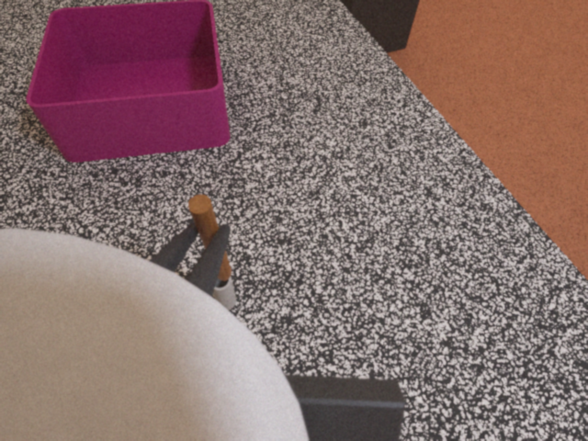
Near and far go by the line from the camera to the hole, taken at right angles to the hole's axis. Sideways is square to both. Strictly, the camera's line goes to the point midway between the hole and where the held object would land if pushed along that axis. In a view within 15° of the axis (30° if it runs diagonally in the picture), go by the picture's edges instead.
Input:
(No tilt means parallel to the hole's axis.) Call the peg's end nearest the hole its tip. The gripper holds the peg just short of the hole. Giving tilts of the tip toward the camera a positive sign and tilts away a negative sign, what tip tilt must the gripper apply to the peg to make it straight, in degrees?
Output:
+3°

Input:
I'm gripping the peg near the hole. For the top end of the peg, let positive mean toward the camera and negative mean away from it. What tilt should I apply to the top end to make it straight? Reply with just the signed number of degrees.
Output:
-3

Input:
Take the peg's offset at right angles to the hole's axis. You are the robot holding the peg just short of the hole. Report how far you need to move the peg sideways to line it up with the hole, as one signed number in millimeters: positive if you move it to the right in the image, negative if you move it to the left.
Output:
-2.9 mm

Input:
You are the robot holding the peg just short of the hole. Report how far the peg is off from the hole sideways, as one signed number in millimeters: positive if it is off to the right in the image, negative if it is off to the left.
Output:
+2.9 mm

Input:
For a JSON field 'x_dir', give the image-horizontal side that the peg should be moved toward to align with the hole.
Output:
left

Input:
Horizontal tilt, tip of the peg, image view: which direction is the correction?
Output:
Left

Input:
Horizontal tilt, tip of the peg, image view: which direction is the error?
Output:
Right

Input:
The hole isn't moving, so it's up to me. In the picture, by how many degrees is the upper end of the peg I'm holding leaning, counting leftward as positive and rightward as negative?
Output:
2°

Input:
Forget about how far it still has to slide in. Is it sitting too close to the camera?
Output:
Yes

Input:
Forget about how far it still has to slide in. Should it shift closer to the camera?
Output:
No
